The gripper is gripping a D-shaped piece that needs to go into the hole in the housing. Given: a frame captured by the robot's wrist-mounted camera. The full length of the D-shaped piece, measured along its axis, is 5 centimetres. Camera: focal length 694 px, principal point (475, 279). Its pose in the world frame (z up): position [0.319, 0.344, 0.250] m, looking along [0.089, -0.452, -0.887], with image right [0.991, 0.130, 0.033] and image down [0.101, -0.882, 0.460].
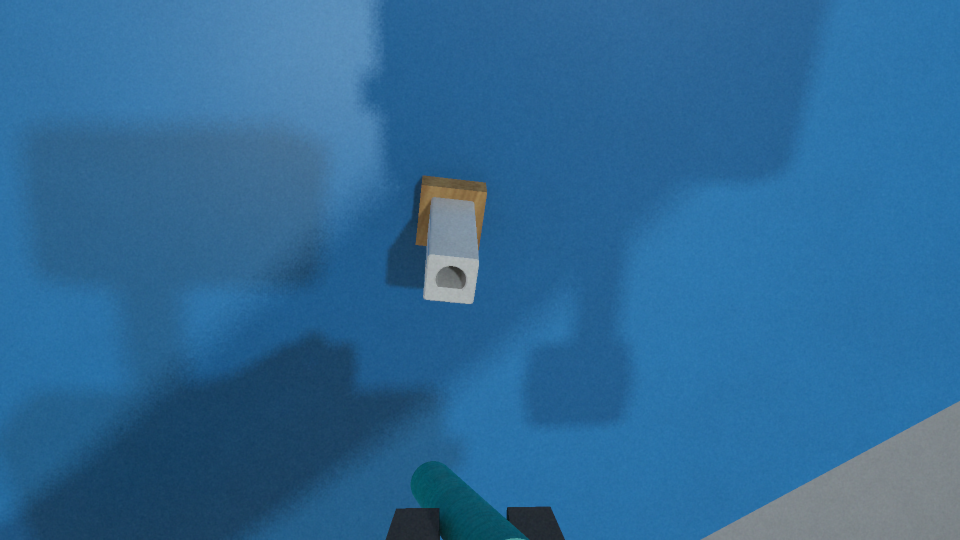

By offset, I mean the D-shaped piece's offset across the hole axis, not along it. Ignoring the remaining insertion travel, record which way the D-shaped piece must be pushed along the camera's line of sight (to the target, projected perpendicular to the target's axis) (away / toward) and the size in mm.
Away, 0.7 mm
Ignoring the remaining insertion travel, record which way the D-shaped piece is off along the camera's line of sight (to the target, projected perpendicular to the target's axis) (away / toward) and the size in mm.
Toward, 0.7 mm
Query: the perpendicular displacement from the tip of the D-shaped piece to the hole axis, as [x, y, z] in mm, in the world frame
[3.3, -0.4, 0.0]
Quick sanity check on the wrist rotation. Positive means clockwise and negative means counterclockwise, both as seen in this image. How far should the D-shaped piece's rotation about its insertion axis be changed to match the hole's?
7°
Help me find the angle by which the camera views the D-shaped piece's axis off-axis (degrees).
14
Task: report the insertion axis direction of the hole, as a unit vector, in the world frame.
[0.00, 0.00, -1.00]
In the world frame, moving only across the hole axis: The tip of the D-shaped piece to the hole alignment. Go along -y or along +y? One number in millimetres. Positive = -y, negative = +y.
0.4
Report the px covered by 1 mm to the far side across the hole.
3.3
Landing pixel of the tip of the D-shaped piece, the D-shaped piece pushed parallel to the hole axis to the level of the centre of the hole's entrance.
(438, 277)
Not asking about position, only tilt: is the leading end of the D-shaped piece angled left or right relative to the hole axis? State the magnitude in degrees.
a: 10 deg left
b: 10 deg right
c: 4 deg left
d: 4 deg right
a
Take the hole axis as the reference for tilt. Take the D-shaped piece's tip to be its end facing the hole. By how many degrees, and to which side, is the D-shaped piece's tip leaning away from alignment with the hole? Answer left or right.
10 degrees, left
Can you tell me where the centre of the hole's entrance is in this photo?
(450, 280)
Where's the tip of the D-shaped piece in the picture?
(432, 483)
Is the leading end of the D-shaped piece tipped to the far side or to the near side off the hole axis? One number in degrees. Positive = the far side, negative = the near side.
33
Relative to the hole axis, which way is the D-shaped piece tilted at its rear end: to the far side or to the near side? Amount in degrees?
33 deg to the near side
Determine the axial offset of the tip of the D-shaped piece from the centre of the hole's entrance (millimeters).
76.2
